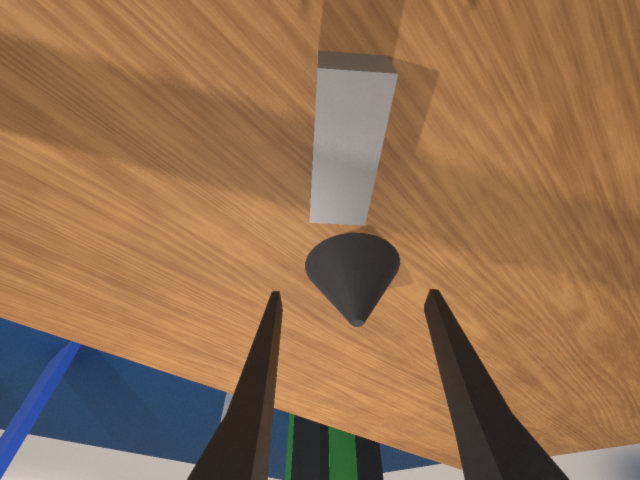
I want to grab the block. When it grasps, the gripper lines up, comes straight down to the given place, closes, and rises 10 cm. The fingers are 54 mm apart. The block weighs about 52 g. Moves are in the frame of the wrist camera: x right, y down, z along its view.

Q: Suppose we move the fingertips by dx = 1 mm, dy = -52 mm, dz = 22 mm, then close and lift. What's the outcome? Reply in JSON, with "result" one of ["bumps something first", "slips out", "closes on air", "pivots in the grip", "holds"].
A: {"result": "closes on air"}
